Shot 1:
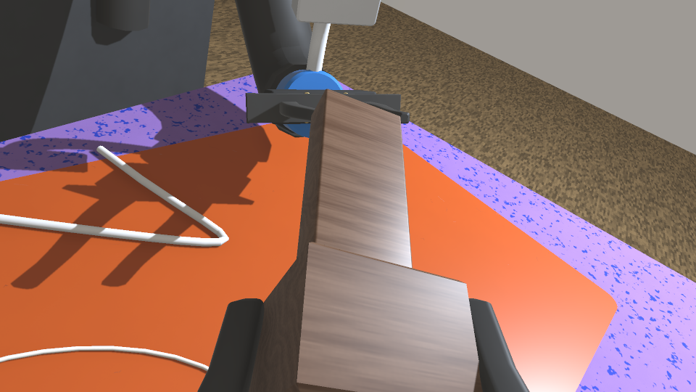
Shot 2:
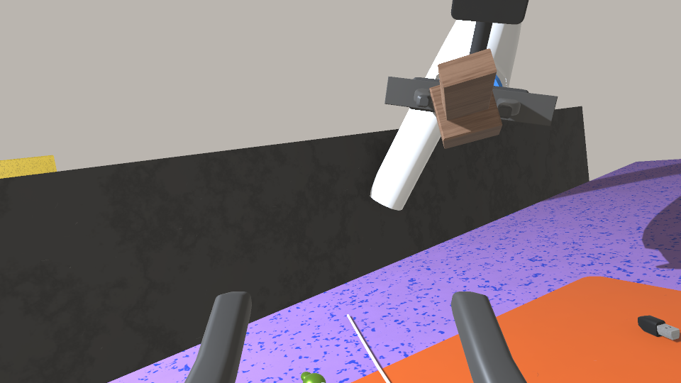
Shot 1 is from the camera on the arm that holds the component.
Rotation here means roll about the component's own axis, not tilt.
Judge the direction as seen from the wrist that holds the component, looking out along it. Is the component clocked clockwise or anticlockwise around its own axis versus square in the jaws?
Clockwise
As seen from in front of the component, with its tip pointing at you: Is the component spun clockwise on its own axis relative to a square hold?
No
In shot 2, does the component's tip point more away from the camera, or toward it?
Toward
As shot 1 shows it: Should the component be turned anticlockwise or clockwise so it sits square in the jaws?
Anticlockwise
